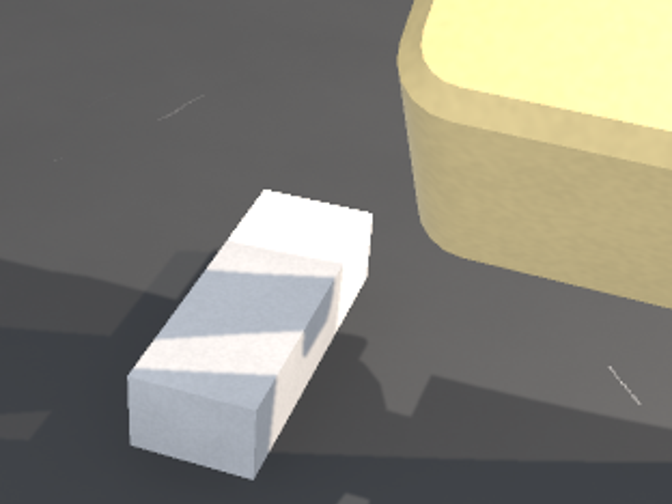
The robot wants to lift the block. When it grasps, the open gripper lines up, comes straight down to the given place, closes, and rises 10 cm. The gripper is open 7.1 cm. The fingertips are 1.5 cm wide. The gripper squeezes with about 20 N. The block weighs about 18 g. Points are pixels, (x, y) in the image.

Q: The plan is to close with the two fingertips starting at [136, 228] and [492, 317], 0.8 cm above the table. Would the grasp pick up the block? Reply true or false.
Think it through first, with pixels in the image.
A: Way in: clear.
The fingers overlap it by 0.7 cm from their tips.
Width at the pads: 2.1 cm
Once gripped, the pads press on it head-on.
Weight: about 18 g
Center of mass: [259, 321], 1.7 cm horizontally from the middle of where it's gripped
The pads can hold that.
Answer: true
